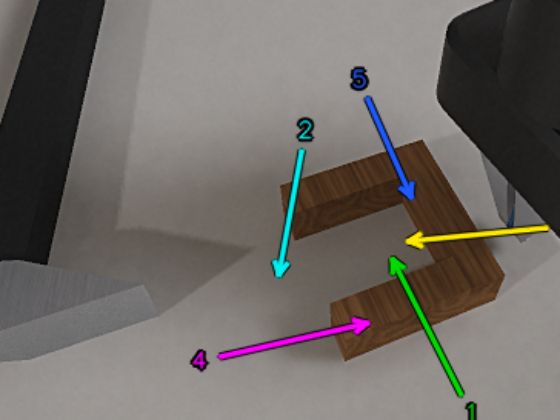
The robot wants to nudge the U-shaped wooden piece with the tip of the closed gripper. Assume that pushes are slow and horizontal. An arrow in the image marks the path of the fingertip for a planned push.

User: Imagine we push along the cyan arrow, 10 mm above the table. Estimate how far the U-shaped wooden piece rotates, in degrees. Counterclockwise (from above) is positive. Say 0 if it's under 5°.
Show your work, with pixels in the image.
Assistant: The push goes from (301, 150) to (278, 274).
In the image, it goes mostly down.
The center of mass is at (400, 237).
The push's line passes left of the center of mass.
Pushing down, left of the center of mass, turns it counterclockwise.
Answer: 38
